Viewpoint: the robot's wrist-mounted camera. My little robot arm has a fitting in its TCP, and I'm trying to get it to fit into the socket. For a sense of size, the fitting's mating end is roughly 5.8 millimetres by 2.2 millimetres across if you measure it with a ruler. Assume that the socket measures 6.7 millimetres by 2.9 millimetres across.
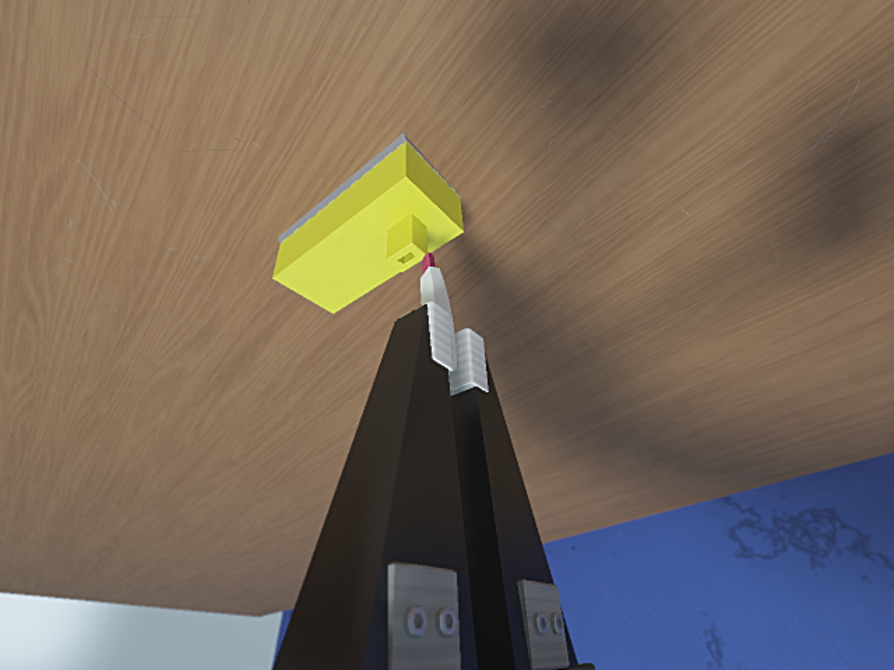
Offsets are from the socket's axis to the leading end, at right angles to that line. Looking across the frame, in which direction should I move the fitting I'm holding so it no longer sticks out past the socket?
To the left.

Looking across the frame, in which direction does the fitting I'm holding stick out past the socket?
To the right.

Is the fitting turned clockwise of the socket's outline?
No.

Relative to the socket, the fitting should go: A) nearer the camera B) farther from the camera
B

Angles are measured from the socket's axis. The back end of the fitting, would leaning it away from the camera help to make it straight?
No

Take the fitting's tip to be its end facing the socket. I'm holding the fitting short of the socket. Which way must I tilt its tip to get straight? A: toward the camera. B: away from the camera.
B

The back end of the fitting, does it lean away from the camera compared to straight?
Yes

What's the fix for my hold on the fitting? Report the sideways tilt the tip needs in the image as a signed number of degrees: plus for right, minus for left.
6°

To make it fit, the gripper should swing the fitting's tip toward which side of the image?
Right

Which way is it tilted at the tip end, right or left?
left
